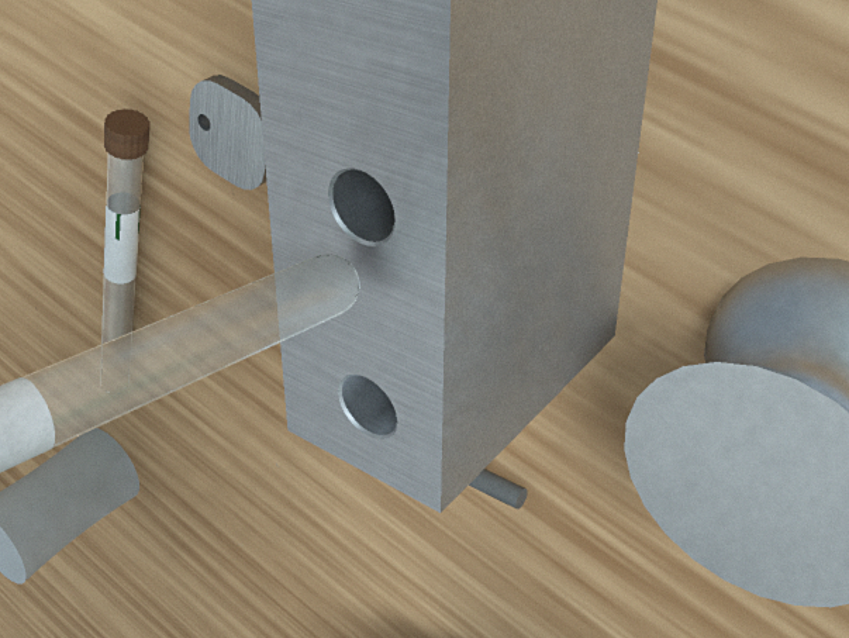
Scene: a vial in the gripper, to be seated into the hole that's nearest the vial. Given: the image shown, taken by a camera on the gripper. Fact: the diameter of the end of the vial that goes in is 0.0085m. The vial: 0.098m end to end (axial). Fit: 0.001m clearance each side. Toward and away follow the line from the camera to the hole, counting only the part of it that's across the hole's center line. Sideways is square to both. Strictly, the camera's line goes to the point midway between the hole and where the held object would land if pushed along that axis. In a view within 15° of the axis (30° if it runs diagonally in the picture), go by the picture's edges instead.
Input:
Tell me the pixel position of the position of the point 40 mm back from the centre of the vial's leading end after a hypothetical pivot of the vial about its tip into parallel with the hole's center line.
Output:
(129, 433)
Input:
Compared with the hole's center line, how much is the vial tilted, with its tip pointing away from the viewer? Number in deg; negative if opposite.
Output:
-1
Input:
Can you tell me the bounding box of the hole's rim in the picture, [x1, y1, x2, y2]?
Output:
[330, 171, 392, 243]
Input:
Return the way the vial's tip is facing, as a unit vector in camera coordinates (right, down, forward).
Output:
[0.73, -0.31, 0.61]
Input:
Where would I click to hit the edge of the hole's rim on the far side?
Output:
(340, 222)
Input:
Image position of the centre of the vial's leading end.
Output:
(350, 275)
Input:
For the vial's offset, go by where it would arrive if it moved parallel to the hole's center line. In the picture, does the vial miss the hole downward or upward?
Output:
It misses downward in the picture.
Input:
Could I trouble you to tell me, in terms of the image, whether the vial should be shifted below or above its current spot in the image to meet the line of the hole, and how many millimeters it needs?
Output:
Above, 6.7 mm
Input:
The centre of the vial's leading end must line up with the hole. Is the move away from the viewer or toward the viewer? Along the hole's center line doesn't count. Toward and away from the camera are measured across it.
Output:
toward
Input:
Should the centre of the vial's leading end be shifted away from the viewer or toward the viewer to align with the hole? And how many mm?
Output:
toward, 7.3 mm
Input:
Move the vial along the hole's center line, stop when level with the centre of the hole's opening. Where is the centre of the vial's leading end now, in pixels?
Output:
(359, 268)
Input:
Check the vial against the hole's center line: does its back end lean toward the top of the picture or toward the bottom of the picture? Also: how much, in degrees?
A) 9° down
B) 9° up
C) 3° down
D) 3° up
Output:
B
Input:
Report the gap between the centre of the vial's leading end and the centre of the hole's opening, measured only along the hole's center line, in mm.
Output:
2.1 mm
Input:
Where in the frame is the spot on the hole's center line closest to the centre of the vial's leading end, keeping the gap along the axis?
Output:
(351, 214)
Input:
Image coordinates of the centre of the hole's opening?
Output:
(361, 207)
